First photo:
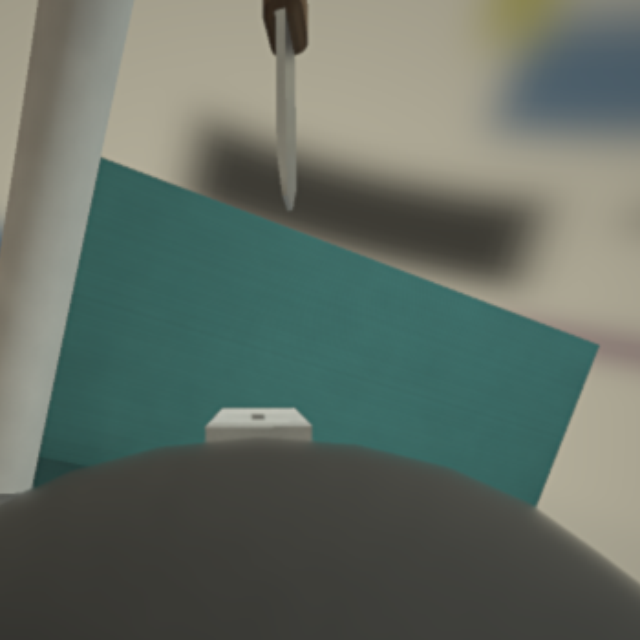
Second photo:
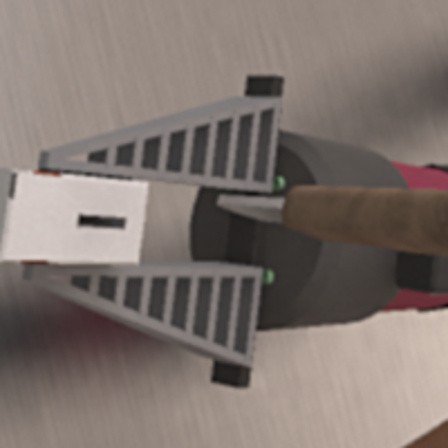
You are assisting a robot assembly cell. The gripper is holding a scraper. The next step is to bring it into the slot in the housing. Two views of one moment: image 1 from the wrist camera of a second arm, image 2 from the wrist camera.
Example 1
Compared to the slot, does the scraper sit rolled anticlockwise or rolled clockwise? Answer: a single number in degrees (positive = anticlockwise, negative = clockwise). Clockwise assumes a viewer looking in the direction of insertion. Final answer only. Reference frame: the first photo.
-14.6
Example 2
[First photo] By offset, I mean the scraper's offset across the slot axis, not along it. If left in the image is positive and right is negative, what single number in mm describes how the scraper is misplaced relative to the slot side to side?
-7.6 mm
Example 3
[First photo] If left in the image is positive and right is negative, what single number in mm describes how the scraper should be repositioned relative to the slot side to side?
+7.6 mm
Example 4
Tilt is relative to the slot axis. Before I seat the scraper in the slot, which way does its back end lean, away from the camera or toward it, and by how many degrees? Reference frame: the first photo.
Away from the camera, by 13.3 degrees.
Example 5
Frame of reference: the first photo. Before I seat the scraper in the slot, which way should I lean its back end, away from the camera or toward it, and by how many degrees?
Toward the camera, by 13.3 degrees.
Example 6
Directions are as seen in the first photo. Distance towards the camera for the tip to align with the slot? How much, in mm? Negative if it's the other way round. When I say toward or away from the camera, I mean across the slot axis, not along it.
-4.4
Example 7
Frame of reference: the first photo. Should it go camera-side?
No.
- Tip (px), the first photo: [287, 203]
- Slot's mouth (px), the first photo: [257, 416]
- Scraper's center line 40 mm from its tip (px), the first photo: [286, 42]
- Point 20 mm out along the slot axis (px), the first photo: [256, 337]
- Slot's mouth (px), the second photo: [102, 222]
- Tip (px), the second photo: [228, 207]
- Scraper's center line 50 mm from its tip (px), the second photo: [328, 215]
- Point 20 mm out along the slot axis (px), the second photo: [142, 227]
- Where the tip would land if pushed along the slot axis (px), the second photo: [120, 197]
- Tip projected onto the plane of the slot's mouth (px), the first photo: [288, 418]
